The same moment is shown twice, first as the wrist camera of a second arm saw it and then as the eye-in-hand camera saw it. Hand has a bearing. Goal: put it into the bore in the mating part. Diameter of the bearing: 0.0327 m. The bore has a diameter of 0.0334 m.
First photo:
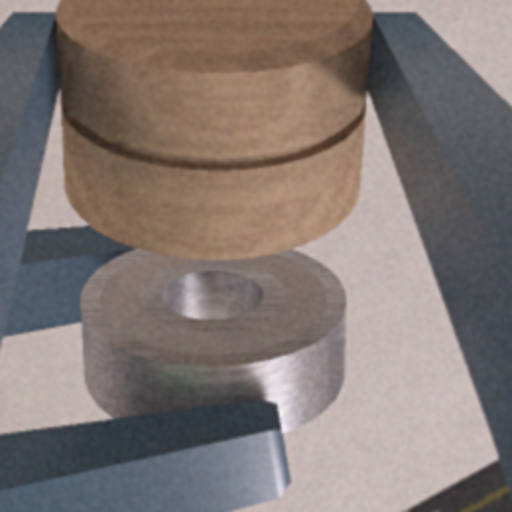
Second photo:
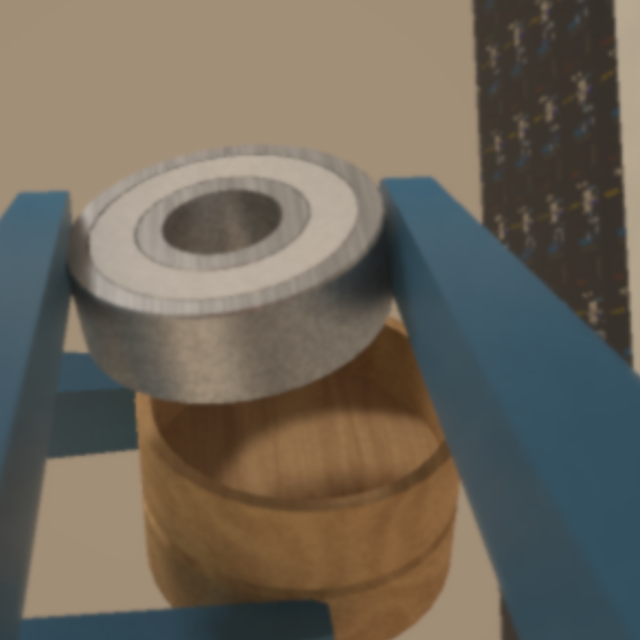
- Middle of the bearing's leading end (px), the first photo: (212, 294)
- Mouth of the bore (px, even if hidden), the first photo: (211, 175)
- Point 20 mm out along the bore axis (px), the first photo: (209, 308)
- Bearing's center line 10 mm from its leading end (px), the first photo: (213, 366)
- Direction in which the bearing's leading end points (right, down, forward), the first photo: [-0.02, -0.96, -0.27]
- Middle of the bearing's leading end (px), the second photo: (236, 302)
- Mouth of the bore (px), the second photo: (300, 393)
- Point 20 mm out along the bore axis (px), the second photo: (303, 241)
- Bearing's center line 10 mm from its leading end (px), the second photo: (222, 221)
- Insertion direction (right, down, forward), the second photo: [0.02, 0.83, 0.56]
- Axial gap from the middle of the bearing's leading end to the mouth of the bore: 12.7 mm
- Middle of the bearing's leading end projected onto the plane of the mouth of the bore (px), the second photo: (238, 396)
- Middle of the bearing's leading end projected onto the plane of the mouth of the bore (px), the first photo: (214, 205)
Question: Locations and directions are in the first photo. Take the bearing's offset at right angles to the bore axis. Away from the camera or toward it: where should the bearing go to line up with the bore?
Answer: Away from it
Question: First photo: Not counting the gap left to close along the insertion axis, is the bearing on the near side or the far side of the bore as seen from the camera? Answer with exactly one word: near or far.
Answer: near
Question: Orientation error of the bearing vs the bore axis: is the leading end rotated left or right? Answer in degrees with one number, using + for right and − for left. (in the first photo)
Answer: -2
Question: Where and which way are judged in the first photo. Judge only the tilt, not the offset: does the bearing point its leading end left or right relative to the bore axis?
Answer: Left
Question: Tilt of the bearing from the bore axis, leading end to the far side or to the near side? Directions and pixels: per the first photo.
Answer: Far side
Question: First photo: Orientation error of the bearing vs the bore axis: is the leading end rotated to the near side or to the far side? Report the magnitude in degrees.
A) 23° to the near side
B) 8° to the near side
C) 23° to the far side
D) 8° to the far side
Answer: D
